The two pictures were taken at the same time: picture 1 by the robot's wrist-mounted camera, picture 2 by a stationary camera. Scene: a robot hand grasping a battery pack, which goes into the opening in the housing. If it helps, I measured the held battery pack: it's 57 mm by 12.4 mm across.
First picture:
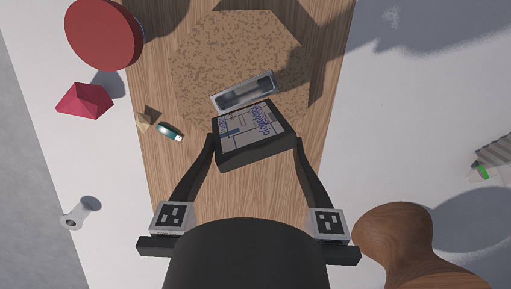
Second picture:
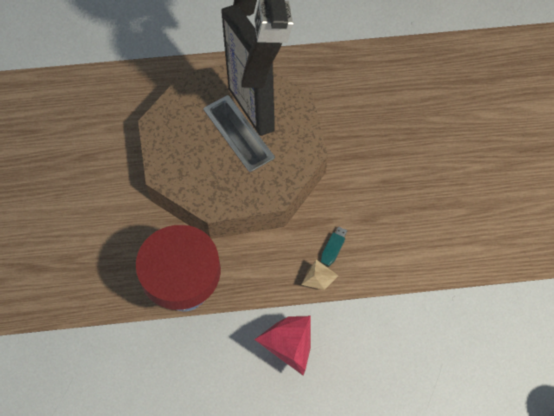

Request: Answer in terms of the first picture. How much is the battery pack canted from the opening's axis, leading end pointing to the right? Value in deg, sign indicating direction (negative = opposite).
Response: -12
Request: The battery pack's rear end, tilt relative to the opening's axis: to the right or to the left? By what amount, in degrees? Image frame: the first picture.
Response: 12° right
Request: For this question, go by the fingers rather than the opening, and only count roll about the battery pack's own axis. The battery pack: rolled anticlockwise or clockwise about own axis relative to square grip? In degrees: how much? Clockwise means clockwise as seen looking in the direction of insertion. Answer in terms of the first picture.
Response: 19° anticlockwise
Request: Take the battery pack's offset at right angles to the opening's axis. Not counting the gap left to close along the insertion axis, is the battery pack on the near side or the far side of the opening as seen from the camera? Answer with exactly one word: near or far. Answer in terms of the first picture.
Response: far
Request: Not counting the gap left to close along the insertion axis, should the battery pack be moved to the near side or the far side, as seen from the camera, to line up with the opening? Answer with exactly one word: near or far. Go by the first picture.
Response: near
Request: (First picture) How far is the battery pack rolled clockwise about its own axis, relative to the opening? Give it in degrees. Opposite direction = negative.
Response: 7
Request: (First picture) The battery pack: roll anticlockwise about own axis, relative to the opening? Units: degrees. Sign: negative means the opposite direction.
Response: -7
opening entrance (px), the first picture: [244, 93]
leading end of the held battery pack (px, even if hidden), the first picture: [242, 113]
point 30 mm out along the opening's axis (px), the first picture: [242, 103]
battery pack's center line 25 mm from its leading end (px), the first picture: [246, 125]
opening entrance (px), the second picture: [238, 132]
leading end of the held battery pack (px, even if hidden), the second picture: [251, 109]
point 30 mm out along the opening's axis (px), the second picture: [236, 109]
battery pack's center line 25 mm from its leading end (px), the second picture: [249, 82]
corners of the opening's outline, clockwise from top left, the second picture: [210, 109], [226, 100], [268, 155], [251, 165]
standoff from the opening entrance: 28.0 mm
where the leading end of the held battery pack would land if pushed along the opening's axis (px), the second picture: [252, 130]
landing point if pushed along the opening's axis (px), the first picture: [244, 103]
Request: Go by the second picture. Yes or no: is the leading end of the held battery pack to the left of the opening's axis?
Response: no
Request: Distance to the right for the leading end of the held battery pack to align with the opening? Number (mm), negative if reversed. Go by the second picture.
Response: -10.4
